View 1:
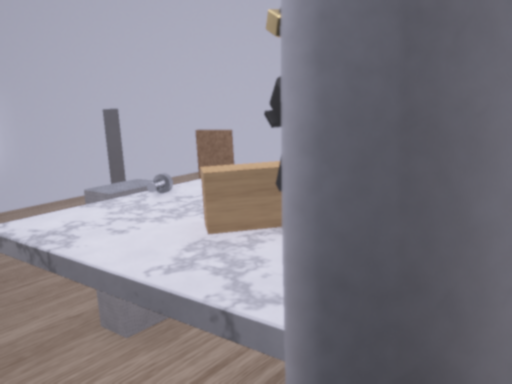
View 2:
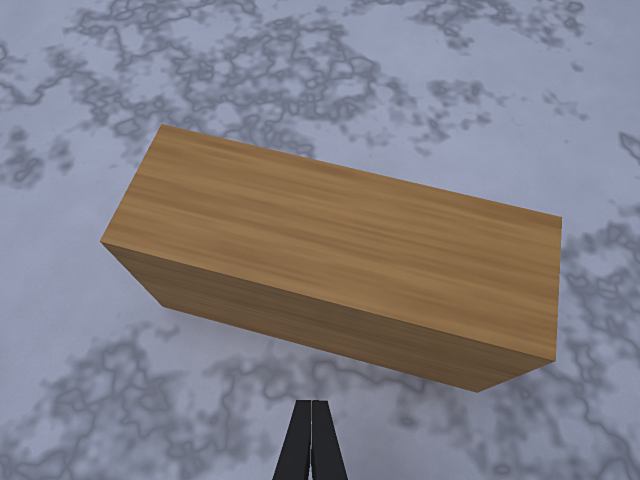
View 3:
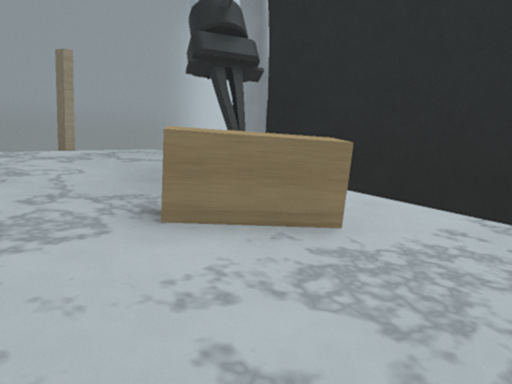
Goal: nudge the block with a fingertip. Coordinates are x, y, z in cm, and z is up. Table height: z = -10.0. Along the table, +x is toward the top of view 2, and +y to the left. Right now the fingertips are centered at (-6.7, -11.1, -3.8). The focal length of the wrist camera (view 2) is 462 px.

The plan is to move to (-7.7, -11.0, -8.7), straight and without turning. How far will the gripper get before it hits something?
All the way

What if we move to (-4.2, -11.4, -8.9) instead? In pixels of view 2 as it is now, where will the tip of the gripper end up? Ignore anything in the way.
(317, 368)

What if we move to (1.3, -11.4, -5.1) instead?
(319, 232)

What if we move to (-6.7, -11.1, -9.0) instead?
(311, 425)

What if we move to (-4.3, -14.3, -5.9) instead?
(387, 359)

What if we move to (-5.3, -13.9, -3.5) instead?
(387, 374)

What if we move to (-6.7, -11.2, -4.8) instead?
(313, 418)
